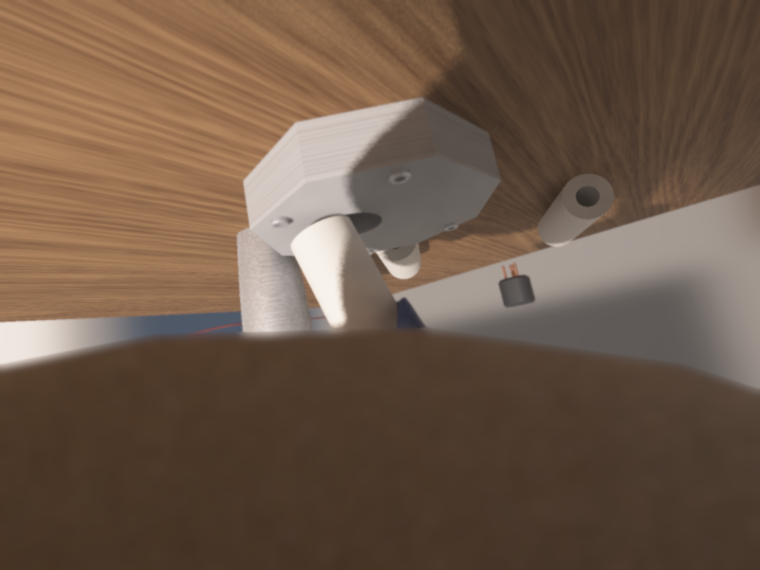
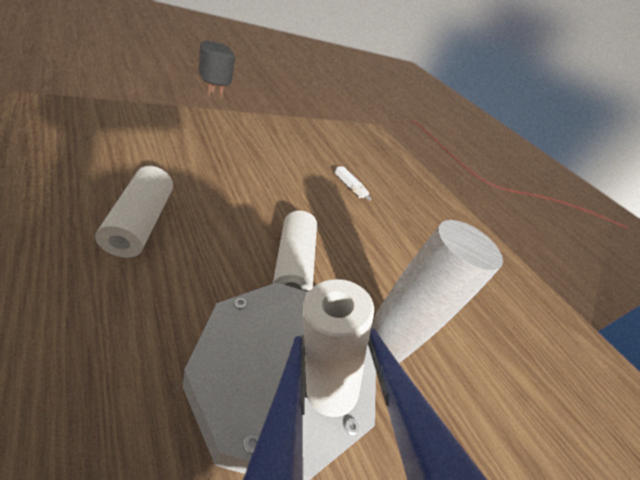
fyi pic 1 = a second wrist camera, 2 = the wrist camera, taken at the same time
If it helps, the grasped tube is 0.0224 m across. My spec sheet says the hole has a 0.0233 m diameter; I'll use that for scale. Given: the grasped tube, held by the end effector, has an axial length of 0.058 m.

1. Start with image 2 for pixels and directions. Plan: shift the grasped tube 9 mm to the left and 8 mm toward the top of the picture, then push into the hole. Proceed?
Not yet. Tilt the grasped tube's tail end 17 degrees to the right, pivoting on its tip. Then make that move, and guide it straight in.

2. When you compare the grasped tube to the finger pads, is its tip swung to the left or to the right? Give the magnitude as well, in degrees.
5 degrees left
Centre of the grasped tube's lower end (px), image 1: (321, 235)
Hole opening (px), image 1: (350, 225)
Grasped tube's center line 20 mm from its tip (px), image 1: (348, 285)
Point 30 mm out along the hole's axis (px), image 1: (365, 307)
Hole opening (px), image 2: (310, 372)
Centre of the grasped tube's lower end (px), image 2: (332, 389)
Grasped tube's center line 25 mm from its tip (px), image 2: (334, 358)
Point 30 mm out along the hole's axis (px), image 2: (332, 337)
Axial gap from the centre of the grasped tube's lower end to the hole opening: 4 mm
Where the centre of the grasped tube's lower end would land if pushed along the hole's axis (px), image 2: (330, 392)
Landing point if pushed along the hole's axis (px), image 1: (319, 225)

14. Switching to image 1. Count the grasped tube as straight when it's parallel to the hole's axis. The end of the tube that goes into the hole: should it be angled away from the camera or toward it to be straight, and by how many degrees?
Toward the camera, 3°

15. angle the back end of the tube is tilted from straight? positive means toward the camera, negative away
+3°
